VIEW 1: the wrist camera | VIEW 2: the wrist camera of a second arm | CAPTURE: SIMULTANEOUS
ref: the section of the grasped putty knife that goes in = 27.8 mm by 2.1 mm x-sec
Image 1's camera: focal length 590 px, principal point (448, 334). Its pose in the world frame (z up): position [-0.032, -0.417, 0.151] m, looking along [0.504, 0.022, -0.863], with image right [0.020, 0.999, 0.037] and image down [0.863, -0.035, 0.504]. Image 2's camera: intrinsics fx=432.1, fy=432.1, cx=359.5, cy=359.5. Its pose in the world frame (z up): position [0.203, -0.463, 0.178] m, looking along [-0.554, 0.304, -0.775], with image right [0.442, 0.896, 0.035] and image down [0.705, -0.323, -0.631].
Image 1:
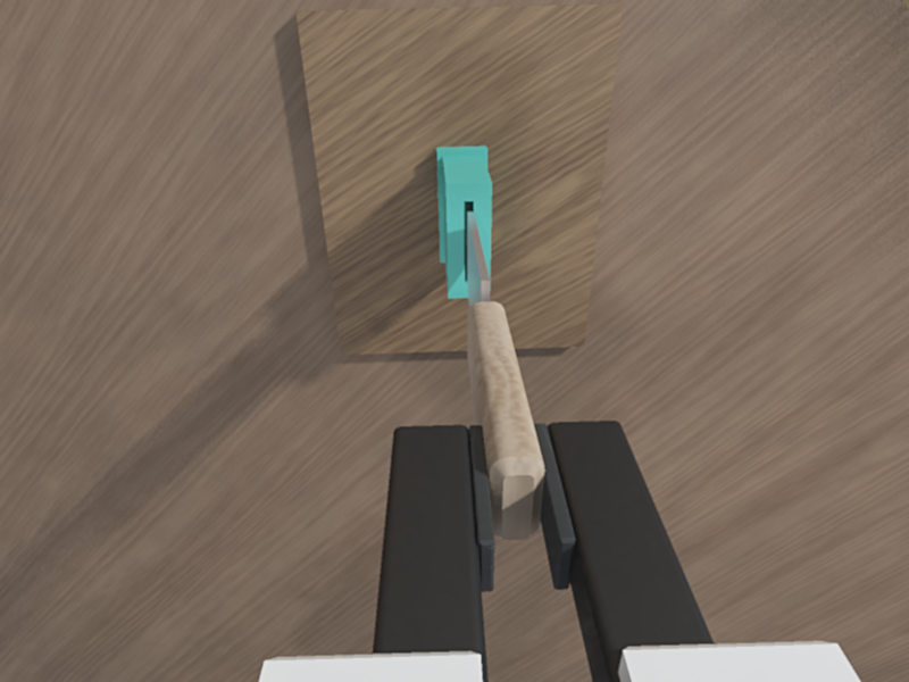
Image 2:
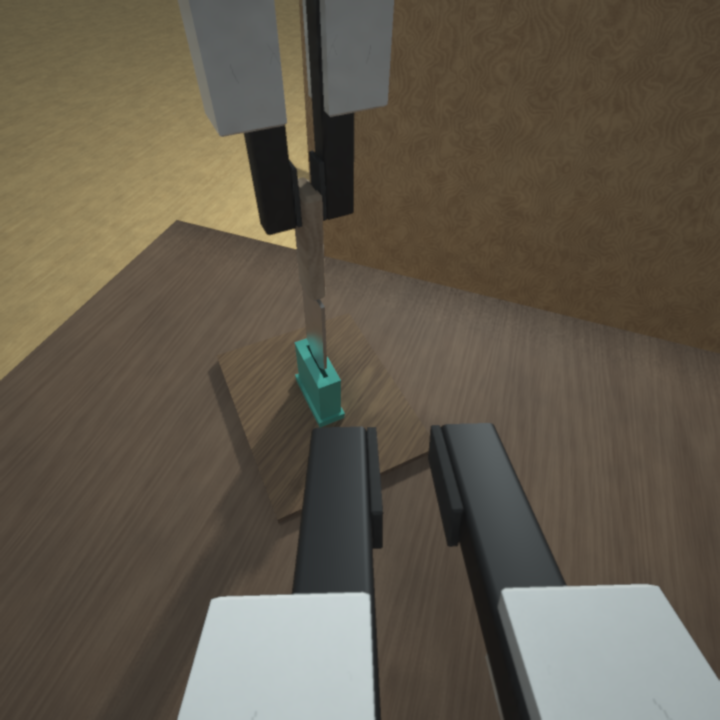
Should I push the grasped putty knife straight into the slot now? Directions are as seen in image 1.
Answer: Yes. It's lined up and straight, so guide it straight in.
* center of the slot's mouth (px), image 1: (469, 243)
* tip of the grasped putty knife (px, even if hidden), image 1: (469, 244)
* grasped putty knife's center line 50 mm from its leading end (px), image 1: (482, 316)
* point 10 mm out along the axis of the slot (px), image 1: (471, 255)
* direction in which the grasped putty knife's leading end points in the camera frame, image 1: [-0.04, -0.50, 0.86]
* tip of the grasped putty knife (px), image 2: (317, 360)
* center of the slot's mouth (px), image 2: (316, 360)
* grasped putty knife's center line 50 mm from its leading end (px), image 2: (313, 302)
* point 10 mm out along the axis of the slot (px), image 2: (316, 350)
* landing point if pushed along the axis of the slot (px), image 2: (317, 361)
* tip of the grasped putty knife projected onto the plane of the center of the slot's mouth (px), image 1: (469, 244)
